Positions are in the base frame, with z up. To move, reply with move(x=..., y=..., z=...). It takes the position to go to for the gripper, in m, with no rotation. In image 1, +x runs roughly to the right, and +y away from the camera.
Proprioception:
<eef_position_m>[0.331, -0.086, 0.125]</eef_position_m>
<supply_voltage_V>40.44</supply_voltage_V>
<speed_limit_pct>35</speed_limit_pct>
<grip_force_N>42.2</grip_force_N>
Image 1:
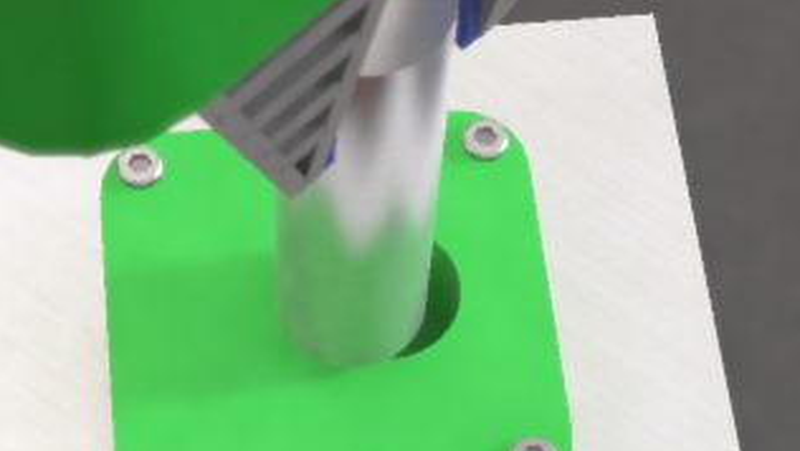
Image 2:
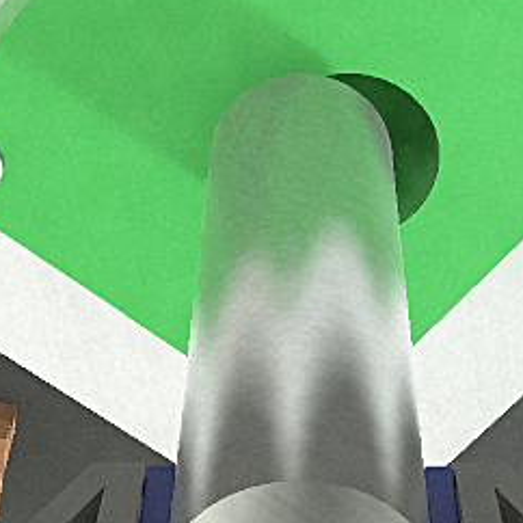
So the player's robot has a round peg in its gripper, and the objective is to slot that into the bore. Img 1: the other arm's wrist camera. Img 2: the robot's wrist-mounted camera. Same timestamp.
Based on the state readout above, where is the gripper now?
[0.331, -0.086, 0.125]
